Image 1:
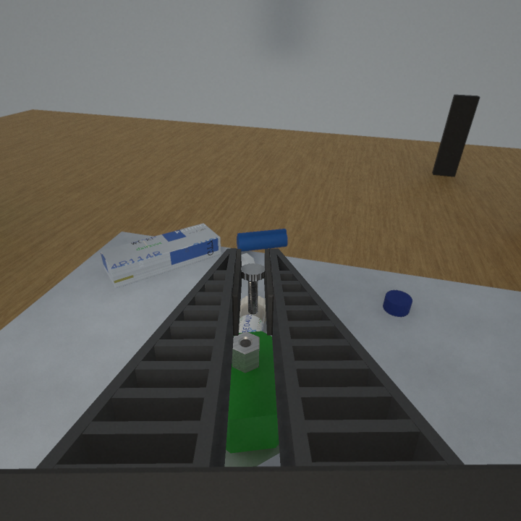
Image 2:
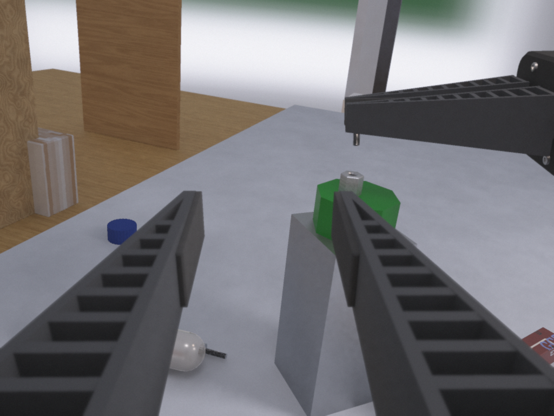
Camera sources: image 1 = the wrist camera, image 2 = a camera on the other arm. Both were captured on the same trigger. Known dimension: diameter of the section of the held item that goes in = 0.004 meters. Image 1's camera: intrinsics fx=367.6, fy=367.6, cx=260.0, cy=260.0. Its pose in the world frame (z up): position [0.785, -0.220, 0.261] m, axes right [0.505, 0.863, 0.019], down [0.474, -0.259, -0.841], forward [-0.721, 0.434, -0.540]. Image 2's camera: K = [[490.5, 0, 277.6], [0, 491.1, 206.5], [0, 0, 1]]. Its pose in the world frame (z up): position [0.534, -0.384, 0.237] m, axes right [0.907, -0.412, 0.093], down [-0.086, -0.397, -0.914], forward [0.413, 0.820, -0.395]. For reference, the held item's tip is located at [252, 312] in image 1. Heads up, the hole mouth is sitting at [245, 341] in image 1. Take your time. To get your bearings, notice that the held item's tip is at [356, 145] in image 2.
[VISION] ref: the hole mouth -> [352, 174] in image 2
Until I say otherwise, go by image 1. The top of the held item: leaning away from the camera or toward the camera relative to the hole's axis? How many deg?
Away, 7°
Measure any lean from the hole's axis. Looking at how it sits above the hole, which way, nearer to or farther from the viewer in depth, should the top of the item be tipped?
Toward the viewer
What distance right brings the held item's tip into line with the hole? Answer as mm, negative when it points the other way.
-3
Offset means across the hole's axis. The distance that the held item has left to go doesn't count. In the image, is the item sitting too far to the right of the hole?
Yes
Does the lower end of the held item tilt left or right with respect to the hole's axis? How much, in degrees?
0°
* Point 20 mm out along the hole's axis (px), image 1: [245, 304]
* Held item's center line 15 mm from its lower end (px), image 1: [252, 278]
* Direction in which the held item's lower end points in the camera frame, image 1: [-0.01, 0.90, 0.43]
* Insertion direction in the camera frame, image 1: [-0.02, 0.84, 0.54]
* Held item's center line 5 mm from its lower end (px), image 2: [356, 136]
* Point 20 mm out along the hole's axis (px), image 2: [358, 139]
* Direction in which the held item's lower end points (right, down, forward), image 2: [0.03, 0.92, 0.39]
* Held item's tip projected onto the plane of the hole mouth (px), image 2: [351, 172]
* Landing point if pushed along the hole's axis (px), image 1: [252, 341]
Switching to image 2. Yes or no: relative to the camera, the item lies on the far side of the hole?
Yes
